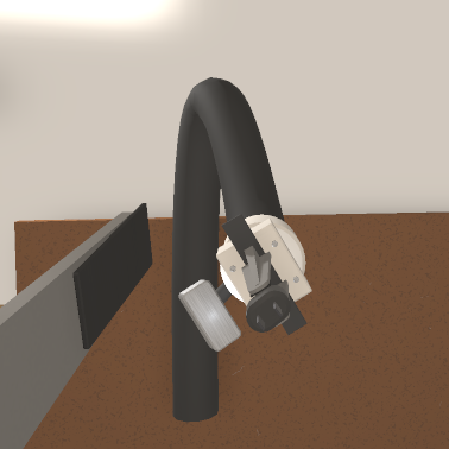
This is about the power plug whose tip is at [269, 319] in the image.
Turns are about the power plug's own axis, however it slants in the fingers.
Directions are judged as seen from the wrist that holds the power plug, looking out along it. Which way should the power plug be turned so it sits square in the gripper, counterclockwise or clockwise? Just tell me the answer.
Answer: counterclockwise
